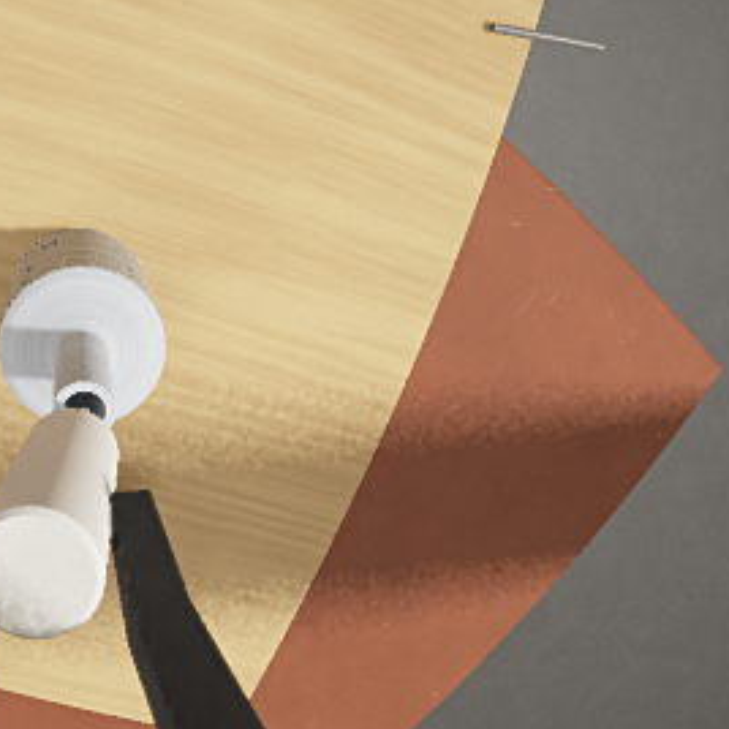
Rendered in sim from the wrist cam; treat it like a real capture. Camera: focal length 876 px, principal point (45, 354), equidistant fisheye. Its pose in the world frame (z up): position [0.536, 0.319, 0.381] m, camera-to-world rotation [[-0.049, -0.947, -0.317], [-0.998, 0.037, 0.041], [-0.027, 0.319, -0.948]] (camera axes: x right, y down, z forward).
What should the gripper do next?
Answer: Tilt the grasped dispenser's rear end 4 degrees right and 11 degrees to the far side, pivoting on its tip. Then slide it straight in.
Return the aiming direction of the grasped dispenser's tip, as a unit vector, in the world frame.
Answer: [-0.19, -0.07, -0.98]
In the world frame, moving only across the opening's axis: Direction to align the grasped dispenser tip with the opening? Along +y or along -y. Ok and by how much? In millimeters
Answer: 0 mm
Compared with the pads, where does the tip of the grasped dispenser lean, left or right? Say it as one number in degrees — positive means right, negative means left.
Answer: 7
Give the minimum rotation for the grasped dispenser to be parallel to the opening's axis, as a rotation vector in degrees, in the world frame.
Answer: [4, -11, 0]
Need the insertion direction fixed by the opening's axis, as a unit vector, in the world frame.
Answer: [0.00, 0.00, -1.00]
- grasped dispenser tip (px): (84, 412)
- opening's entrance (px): (84, 411)
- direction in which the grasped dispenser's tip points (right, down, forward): [0.11, -0.13, 0.99]
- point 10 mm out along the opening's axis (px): (84, 426)
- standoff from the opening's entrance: 0 mm
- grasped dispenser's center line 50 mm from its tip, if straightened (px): (87, 501)
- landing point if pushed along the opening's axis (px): (84, 411)
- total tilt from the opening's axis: 12 degrees
